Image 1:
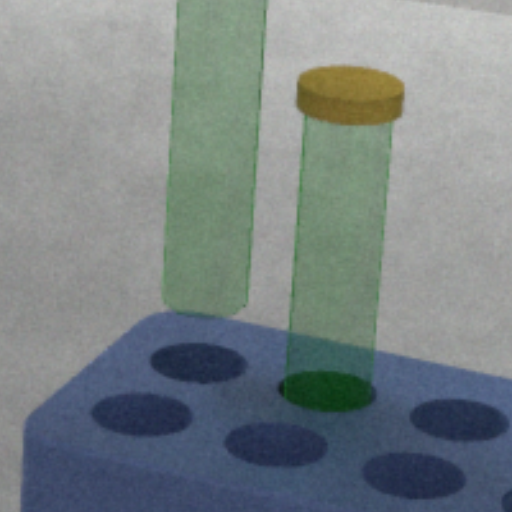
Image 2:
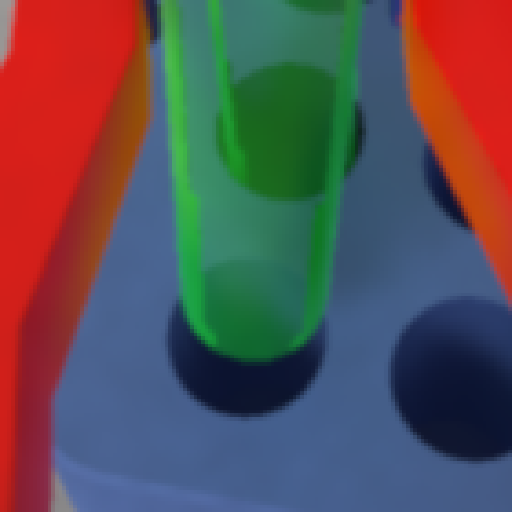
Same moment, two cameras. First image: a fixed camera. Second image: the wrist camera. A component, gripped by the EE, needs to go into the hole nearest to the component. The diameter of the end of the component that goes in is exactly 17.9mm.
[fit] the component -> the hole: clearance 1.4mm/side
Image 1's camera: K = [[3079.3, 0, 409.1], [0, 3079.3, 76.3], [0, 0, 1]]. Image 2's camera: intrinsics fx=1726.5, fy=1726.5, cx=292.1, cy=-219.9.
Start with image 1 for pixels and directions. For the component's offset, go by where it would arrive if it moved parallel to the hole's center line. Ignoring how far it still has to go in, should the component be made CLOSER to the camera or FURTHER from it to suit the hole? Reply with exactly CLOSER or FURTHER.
FURTHER
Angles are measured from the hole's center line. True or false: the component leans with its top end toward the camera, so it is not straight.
True
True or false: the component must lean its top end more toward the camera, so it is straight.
False
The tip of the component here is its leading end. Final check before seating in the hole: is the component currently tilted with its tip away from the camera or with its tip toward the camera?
It is tilted with its tip 3° away from the camera.
